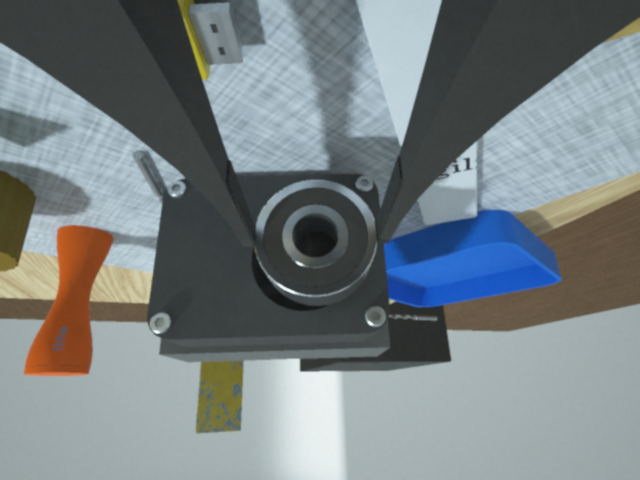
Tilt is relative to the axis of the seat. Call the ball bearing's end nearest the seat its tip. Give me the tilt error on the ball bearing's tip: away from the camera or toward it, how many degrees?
Away from the camera, 3°

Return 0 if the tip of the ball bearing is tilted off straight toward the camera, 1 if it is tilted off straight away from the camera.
1

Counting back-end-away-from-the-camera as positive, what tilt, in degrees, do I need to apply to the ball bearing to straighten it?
3 degrees

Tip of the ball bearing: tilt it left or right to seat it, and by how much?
Left by 2°

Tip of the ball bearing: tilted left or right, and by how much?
Right by 2°

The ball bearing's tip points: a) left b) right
b

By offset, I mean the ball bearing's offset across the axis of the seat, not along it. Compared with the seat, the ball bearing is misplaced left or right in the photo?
Right
